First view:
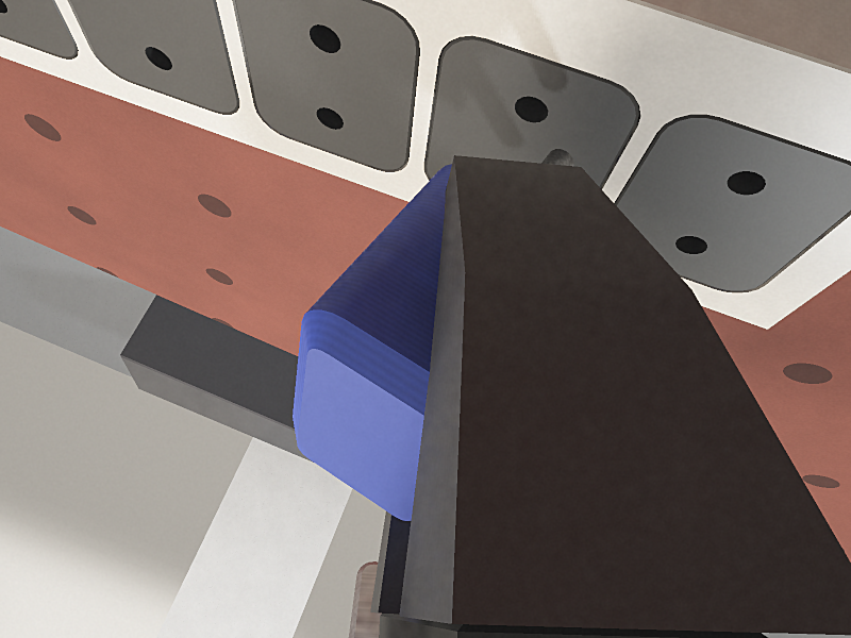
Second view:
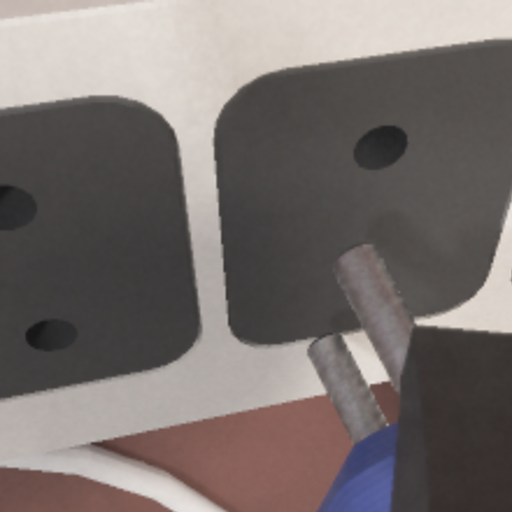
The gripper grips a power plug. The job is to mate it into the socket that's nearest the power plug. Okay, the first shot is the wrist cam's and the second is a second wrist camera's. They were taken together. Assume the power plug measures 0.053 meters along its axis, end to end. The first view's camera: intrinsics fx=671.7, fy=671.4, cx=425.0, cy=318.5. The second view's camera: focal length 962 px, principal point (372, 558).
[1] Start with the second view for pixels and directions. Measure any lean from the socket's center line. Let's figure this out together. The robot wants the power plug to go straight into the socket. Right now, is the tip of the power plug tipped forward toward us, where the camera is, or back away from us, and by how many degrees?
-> Forward toward us, 16 degrees.
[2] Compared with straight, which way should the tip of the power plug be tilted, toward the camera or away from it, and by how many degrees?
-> Away from the camera, 16°
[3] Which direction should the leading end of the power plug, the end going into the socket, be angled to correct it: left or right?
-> right
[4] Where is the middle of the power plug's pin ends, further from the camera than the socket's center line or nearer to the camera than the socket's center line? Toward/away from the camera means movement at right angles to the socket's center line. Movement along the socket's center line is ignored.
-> Nearer
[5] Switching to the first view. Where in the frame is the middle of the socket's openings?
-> (518, 147)
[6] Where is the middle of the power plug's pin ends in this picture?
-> (540, 203)
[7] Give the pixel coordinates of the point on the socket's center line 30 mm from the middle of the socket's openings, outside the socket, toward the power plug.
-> (463, 293)
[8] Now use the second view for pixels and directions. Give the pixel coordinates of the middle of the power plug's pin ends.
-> (335, 301)
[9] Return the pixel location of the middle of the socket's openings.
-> (372, 218)
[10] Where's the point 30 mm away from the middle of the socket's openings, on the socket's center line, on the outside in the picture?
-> (462, 463)
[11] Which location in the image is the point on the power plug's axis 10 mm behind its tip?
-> (380, 387)
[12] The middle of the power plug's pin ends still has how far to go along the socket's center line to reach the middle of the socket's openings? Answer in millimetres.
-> 9 mm
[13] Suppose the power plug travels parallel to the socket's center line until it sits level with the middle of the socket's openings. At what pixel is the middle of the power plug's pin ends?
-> (311, 229)
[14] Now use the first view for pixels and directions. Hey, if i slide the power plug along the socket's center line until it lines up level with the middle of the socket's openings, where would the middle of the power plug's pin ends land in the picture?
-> (555, 160)
